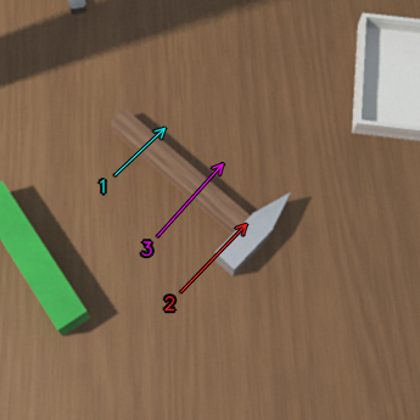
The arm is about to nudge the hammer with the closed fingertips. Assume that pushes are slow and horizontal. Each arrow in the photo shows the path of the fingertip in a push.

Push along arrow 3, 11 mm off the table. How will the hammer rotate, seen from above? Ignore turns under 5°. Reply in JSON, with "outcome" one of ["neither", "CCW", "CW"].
{"outcome": "CW"}
